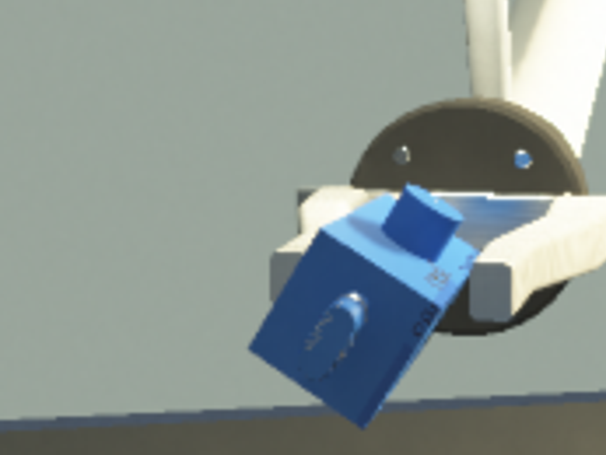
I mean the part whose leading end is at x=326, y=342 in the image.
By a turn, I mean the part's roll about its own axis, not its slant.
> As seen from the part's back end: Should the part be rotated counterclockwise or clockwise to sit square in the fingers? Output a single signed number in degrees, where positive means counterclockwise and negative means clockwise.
-31
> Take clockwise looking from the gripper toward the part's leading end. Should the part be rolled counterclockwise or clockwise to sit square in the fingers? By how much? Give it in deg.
clockwise, 31°
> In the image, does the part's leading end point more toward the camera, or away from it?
toward
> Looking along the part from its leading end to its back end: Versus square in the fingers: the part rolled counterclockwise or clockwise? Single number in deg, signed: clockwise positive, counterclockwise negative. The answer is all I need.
31
